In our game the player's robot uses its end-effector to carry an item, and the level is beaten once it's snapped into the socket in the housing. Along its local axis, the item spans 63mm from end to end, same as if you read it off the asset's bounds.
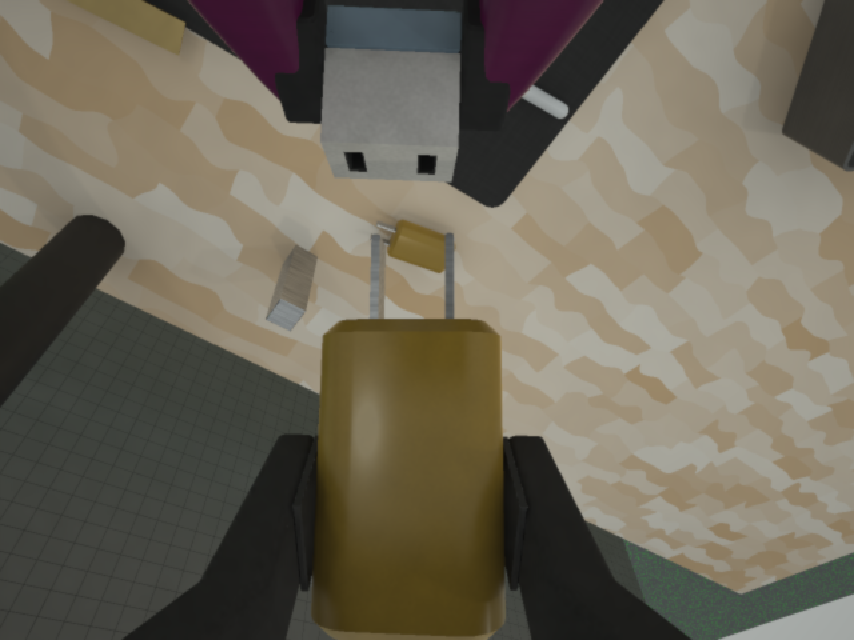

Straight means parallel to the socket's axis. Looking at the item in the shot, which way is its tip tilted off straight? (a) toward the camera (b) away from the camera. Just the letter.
b
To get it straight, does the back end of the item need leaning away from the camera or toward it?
Away from the camera
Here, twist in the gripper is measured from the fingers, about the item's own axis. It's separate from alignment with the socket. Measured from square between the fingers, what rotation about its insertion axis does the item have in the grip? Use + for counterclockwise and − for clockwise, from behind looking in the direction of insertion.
6°
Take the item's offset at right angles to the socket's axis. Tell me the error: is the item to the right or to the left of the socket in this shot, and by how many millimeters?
To the right, 4.5 millimeters
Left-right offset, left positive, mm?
-4.5 mm
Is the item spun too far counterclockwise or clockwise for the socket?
Counterclockwise
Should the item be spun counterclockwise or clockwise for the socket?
Clockwise
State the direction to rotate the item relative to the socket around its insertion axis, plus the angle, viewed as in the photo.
clockwise, 6°
